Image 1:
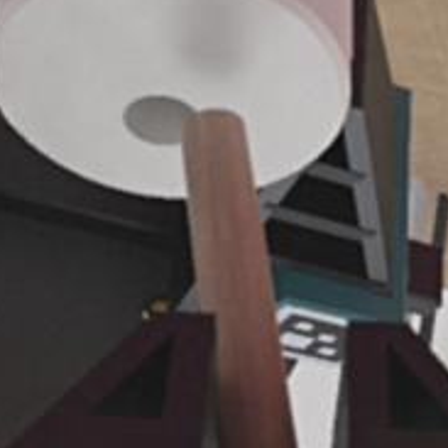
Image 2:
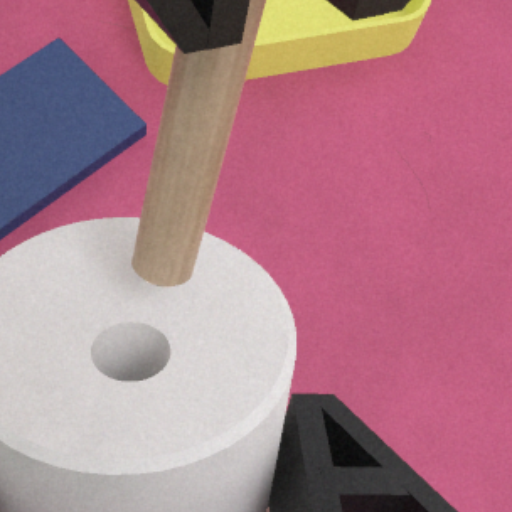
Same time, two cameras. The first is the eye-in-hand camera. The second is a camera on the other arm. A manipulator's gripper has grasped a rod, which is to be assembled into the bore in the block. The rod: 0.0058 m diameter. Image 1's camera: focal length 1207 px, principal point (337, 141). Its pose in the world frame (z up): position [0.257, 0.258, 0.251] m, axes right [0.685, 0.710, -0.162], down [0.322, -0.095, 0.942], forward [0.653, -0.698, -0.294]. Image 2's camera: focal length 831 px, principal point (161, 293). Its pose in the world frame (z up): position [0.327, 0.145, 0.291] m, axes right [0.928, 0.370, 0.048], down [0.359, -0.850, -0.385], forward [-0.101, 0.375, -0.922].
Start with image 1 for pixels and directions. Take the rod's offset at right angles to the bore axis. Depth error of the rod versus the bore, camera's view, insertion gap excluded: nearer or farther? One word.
nearer

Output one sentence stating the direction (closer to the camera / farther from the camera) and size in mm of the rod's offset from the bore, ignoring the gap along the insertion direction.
The rod is 5.3 mm closer to the camera.

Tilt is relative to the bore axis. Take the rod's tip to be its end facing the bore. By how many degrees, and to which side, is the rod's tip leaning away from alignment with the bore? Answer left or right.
10.8 degrees, left

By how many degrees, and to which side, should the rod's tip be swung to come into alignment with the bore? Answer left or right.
10.8 degrees, right

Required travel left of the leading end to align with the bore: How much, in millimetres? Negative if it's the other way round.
4.4

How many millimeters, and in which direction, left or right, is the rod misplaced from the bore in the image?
4.4 mm, right
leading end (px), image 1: (211, 124)
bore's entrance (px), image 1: (162, 121)
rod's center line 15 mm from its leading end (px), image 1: (232, 265)
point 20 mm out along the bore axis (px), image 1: (136, 306)
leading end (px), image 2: (160, 271)
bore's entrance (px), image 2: (130, 350)
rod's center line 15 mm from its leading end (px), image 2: (194, 130)
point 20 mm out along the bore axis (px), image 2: (127, 170)
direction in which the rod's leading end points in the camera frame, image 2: [-0.18, 0.76, 0.62]
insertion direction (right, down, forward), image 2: [-0.01, 0.72, 0.70]
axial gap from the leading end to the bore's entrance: 4.0 mm
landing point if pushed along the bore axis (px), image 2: (160, 302)
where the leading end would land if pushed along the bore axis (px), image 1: (215, 90)

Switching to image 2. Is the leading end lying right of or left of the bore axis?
right
